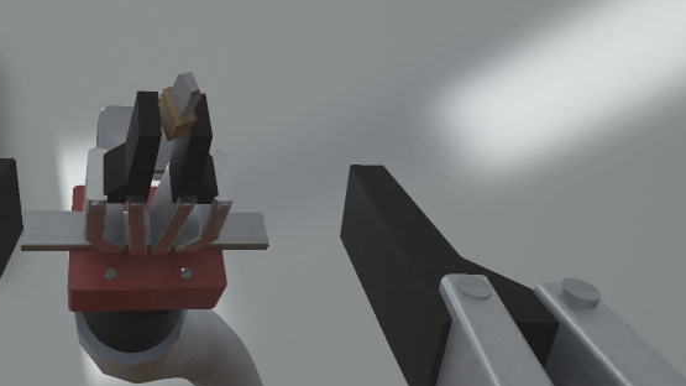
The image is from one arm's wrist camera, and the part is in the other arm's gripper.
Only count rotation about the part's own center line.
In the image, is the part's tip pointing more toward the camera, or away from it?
toward
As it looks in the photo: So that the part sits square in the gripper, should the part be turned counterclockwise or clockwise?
clockwise
